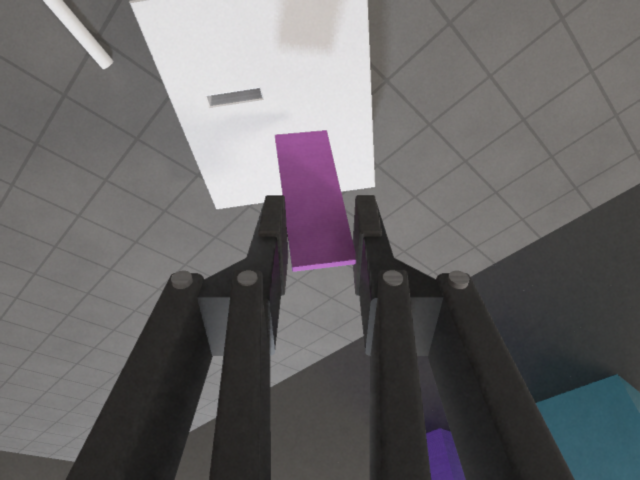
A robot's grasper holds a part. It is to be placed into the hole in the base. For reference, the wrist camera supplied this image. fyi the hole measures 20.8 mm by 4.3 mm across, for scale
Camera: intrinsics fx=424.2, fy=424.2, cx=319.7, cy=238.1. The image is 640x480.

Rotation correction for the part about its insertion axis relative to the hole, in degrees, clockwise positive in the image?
-7

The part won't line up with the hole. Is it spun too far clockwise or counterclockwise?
It's spun 7° too far clockwise.

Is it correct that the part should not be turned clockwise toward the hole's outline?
Yes

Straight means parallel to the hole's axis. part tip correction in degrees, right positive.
6

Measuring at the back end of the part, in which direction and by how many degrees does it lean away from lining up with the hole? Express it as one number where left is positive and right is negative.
-6°

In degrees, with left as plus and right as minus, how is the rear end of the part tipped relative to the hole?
-6°

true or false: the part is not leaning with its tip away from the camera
true

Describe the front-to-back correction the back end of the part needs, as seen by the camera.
Leaning toward the camera

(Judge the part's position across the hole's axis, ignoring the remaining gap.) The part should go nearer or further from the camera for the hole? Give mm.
Nearer, 3.4 mm.

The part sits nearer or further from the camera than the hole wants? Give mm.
Further, 3.4 mm.

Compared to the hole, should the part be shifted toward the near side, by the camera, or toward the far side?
Toward the near side, 3.4 mm.

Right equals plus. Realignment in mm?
-25.1 mm

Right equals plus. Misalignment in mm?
25.1 mm
